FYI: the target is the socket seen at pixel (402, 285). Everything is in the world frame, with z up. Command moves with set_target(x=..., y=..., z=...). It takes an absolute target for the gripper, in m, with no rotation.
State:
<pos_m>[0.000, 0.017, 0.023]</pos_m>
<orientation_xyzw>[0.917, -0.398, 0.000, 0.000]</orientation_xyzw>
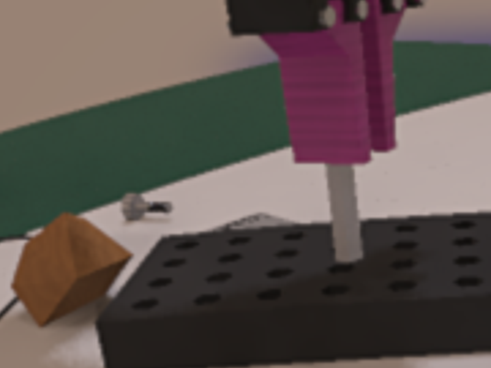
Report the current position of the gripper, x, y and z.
[0.000, 0.017, 0.023]
